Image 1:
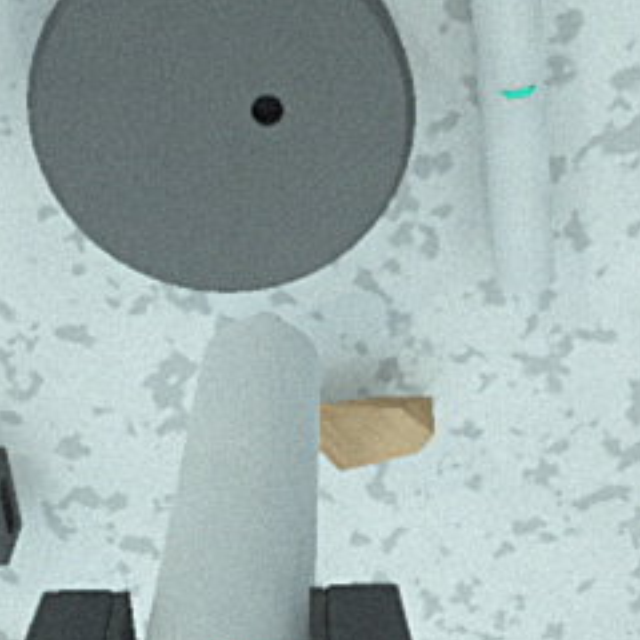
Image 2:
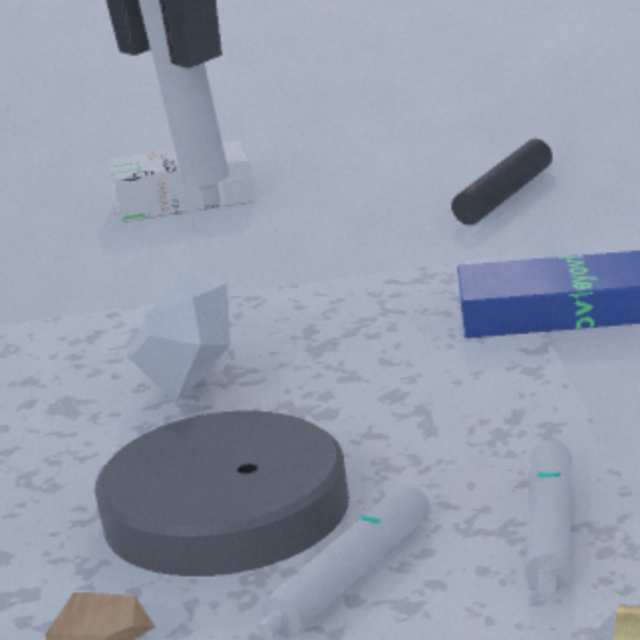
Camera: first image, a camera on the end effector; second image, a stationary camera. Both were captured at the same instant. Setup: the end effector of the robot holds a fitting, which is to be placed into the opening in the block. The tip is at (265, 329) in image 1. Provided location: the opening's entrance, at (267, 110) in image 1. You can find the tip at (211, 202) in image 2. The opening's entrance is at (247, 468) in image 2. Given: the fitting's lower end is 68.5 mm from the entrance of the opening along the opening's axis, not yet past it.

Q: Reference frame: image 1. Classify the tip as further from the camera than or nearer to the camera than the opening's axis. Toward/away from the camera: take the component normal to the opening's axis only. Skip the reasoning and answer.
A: Nearer
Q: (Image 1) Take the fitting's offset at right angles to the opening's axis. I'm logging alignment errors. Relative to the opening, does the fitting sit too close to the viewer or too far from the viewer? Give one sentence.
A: It sits too close to the viewer.
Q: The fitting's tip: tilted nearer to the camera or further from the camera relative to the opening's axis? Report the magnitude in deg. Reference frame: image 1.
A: 2 degrees nearer
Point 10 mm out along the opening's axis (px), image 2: (241, 432)
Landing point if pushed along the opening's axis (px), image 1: (272, 97)
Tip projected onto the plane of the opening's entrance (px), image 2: (255, 466)
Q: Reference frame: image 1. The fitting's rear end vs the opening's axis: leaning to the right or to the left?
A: Left
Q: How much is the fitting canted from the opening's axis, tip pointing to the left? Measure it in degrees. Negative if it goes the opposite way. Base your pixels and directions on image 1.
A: -3
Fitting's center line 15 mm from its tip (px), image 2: (197, 139)
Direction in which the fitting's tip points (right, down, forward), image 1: [0.04, -0.51, 0.86]
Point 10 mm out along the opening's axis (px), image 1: (266, 133)
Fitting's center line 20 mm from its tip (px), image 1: (249, 474)
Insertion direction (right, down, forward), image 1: [-0.01, -0.48, 0.88]
